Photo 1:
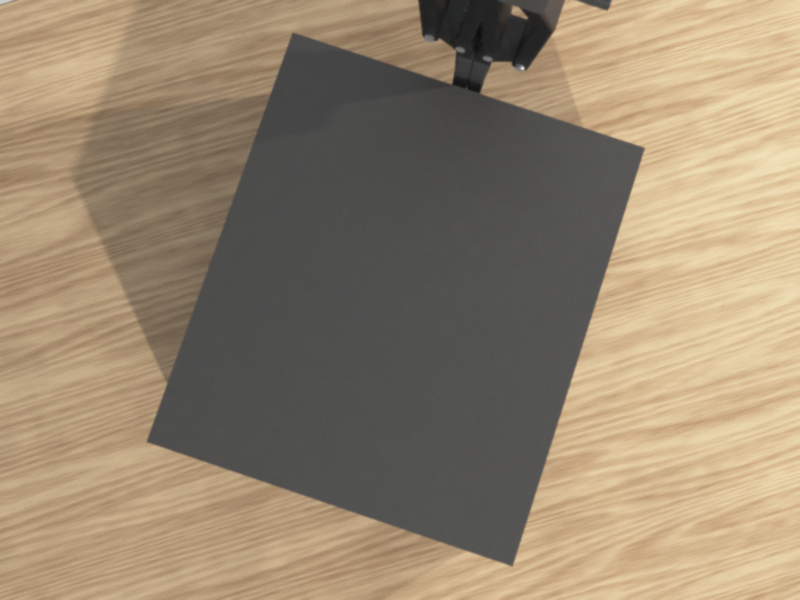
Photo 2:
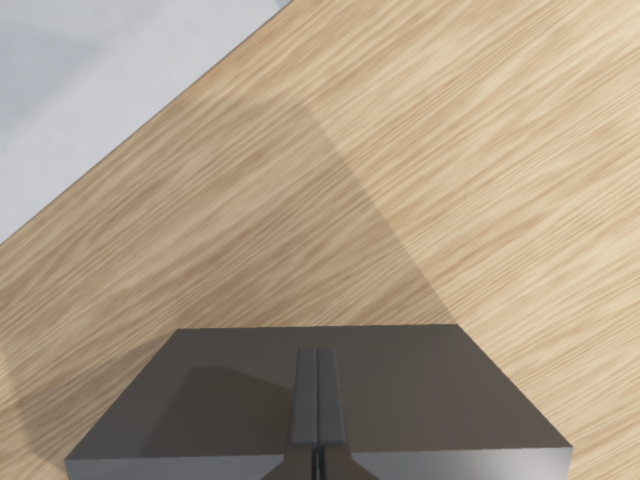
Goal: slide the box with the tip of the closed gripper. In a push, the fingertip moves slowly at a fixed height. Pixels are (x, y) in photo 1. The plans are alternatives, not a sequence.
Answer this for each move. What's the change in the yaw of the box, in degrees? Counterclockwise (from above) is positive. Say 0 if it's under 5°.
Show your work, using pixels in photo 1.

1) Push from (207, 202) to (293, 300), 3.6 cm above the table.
Center of mass: (399, 300)
Looking along the push, its line passes 4.2 cm right of the center of mass.
Pushing on the right turns it counterclockwise.
Answer: 9

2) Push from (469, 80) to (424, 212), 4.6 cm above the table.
Center of mass: (399, 300)
Looking along the push, its line passes 0.2 cm right of the center of mass.
That leaves almost no lever to turn it.
Answer: 0

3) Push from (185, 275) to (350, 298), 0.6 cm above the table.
Center of mass: (399, 300)
Looking along the push, its line passes 0.1 cm left of the center of mass.
That leaves almost no lever to turn it.
Answer: 0

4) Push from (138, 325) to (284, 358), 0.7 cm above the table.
Center of mass: (399, 300)
Looking along the push, its line passes 4.3 cm right of the center of mass.
Pushing on the right turns it counterclockwise.
Answer: 13

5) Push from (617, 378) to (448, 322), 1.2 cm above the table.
Center of mass: (399, 300)
The line of the push goes through the center of mass.
That leaves almost no lever to turn it.
Answer: 0

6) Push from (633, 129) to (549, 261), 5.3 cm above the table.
Center of mass: (399, 300)
Looking along the push, its line passes 5.5 cm left of the center of mass.
Pushing on the left turns it clockwise.
Answer: -13

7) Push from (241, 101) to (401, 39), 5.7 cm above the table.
Center of mass: (399, 300)
Looking along the push, its line passes 12.9 cm left of the center of mass.
Pushing on the left turns it clockwise.
Answer: -19

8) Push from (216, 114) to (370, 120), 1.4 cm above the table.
Center of mass: (399, 300)
Looking along the push, its line passes 10.7 cm left of the center of mass.
Pushing on the left turns it clockwise.
Answer: -22
